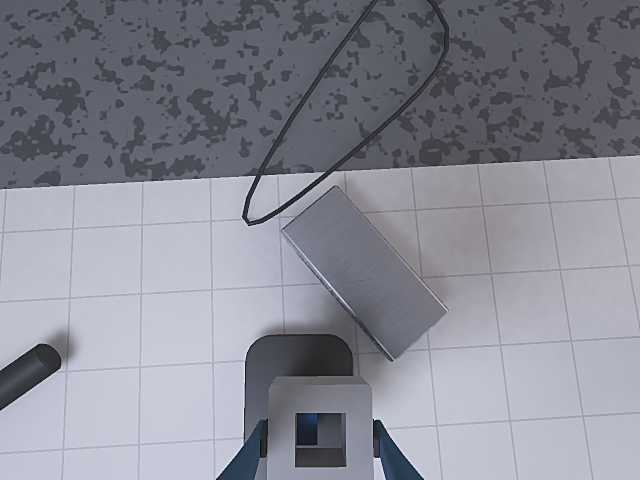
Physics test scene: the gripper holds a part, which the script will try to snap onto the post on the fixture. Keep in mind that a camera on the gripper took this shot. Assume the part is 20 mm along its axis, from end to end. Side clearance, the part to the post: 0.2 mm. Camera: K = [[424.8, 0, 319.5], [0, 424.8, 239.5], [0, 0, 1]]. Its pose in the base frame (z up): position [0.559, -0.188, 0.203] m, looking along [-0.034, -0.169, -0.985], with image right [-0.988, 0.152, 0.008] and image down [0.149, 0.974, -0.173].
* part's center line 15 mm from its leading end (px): x=320, y=435
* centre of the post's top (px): x=295, y=422
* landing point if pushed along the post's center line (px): x=319, y=422
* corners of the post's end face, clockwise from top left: x=274, y=400, x=317, y=399, x=317, y=445, x=274, y=445

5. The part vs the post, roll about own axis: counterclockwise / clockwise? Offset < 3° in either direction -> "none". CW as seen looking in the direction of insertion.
none

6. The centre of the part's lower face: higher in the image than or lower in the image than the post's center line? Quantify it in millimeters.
lower, 0.1 mm

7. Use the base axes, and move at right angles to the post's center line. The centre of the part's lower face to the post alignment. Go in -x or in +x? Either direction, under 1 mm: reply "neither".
+x

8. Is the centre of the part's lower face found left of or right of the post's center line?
right

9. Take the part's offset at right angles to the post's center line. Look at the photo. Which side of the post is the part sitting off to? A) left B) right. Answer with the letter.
B
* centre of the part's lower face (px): x=319, y=424

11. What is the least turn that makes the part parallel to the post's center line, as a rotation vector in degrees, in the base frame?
[0, 1, 0]

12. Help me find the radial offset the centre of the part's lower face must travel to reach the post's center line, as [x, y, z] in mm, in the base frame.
[8.7, -1.4, 0.0]

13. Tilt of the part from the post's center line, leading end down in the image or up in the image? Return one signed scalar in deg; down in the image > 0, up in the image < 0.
0
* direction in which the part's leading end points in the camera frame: [-0.03, 0.17, 0.98]

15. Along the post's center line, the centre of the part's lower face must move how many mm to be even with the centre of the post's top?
Hard to tell when looking along the axis: roughly 0 to 17 mm. A look from the side would help.
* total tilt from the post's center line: 1°
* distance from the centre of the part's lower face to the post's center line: 8.8 mm
